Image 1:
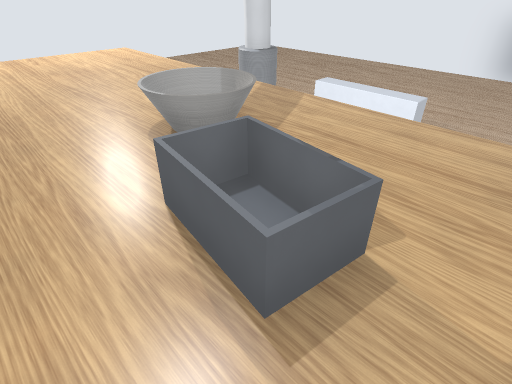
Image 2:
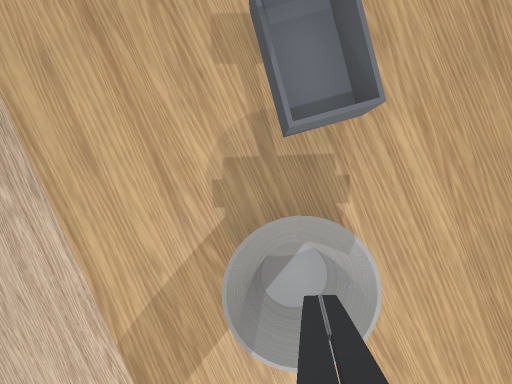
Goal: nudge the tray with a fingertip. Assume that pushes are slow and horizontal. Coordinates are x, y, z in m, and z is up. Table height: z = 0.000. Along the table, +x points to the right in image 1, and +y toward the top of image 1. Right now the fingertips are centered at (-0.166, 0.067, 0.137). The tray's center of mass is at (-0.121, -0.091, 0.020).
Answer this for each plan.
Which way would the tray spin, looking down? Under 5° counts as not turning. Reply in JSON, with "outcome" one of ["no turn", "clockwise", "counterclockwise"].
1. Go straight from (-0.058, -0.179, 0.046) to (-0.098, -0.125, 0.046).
{"outcome": "no turn"}
